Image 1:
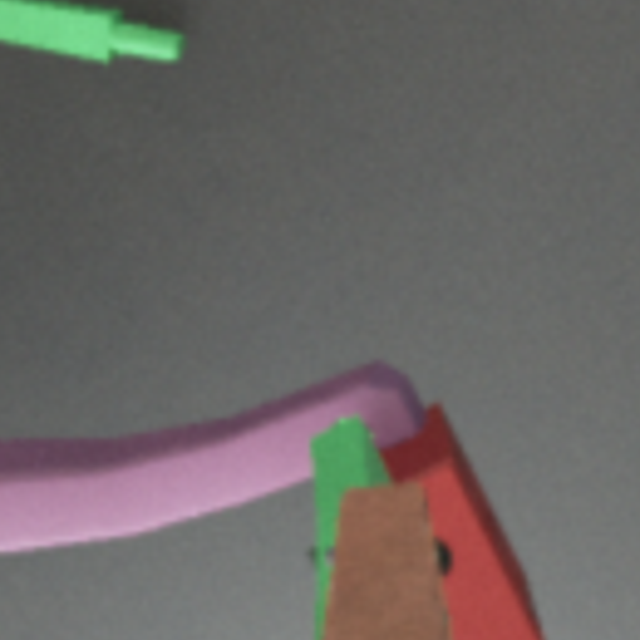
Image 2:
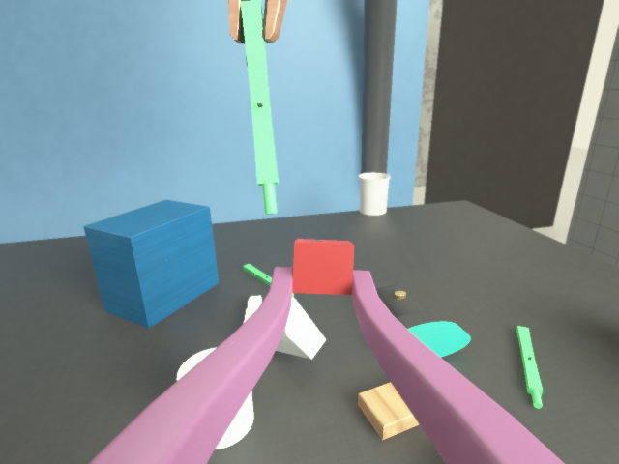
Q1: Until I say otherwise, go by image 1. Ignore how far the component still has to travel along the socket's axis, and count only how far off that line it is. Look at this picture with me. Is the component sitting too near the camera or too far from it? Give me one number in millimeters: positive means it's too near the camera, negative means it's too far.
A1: +14 mm

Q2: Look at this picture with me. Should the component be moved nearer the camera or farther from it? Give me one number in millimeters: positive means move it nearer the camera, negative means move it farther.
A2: -14 mm

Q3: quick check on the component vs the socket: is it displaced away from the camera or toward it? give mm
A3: toward the camera, 14 mm

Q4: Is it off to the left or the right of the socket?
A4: left

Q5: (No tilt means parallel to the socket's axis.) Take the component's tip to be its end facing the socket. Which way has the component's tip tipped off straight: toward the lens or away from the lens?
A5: Away from the lens, by 9°.

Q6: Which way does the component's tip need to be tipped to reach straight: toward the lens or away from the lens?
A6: Toward the lens, by 9°.
